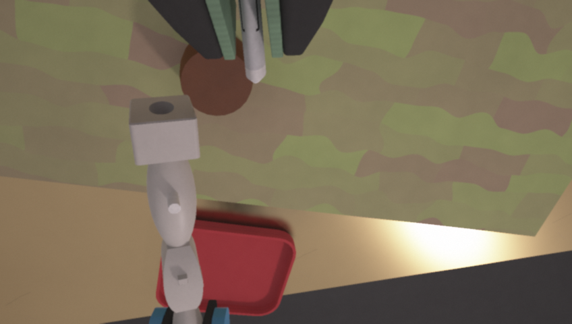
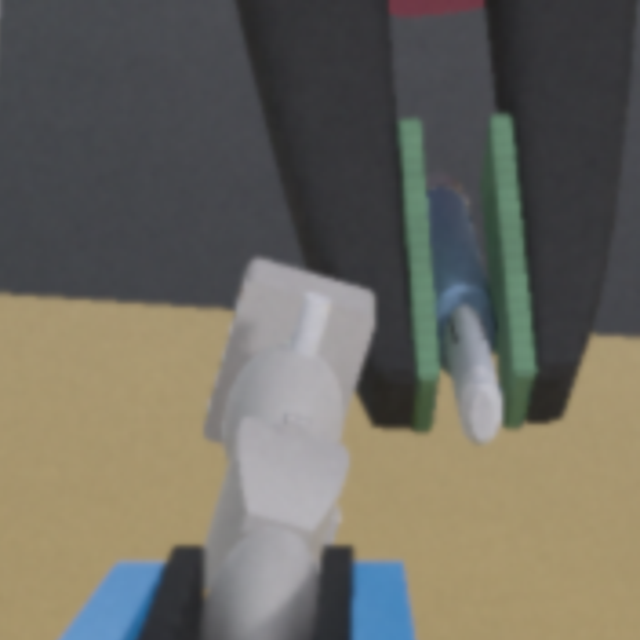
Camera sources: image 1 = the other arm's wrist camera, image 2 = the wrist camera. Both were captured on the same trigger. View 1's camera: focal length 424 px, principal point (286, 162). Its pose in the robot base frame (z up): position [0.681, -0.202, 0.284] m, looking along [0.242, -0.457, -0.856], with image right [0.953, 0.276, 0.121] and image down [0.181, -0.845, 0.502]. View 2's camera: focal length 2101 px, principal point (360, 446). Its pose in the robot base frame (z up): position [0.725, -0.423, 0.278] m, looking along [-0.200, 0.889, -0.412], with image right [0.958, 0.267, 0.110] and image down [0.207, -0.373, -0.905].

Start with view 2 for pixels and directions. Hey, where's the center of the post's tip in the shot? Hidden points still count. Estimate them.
(482, 416)
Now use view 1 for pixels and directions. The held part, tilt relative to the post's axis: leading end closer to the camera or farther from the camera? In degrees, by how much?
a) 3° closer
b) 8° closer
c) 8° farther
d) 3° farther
c
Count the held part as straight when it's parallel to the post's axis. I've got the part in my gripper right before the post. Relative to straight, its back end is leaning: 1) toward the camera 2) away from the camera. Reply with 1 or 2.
1
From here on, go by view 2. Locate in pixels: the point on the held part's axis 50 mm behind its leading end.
(269, 550)
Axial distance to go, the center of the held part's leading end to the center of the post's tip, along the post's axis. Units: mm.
1.7 mm
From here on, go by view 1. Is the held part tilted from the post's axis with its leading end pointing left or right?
Right
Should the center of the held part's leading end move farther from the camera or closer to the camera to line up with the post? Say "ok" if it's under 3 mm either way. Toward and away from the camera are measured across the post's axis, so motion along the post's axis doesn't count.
Farther
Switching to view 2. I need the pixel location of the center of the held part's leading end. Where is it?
(290, 350)
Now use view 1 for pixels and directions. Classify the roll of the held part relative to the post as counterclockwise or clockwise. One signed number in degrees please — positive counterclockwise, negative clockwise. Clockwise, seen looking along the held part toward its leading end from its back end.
-18
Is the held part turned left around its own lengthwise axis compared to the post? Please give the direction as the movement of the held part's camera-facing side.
No
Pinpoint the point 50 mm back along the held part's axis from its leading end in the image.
(184, 294)
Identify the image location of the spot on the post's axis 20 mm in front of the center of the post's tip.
(263, 154)
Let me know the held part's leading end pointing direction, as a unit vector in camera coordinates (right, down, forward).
[0.01, -0.90, -0.44]
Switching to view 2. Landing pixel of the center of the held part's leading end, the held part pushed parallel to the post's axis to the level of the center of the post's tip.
(290, 342)
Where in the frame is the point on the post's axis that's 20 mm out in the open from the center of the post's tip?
(505, 518)
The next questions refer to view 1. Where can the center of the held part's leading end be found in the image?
(161, 107)
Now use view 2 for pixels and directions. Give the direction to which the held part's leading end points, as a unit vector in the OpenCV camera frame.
[0.00, -0.34, 0.94]
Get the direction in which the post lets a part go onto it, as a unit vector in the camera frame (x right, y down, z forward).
[-0.06, -0.48, 0.87]
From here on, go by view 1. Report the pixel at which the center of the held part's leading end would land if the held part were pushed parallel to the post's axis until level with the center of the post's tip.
(159, 99)
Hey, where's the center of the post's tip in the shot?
(256, 77)
